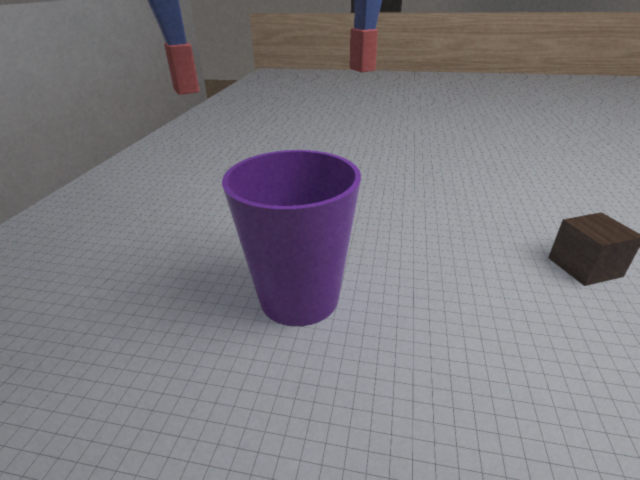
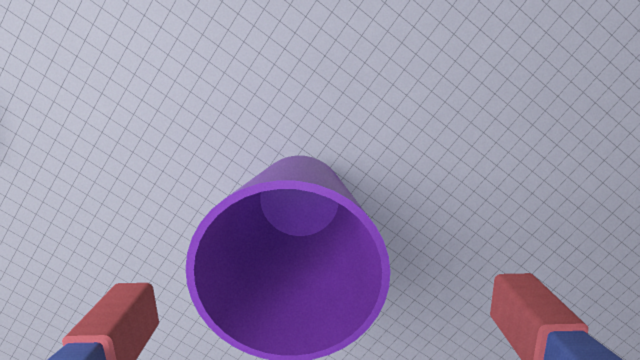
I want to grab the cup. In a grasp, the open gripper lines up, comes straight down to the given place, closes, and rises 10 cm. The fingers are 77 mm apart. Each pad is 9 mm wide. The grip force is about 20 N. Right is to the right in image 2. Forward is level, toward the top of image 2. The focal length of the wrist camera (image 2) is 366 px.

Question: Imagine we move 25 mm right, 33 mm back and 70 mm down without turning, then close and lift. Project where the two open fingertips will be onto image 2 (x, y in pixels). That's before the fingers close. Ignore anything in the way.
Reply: (291, 271) and (466, 267)

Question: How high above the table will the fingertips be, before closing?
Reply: 98 mm

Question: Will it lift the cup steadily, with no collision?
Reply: Yes.

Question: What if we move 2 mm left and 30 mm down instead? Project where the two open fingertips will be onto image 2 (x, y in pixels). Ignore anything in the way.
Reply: (191, 244) and (439, 238)

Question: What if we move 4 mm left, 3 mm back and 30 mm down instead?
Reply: (185, 252) and (432, 245)

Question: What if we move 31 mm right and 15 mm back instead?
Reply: (291, 355) and (609, 347)
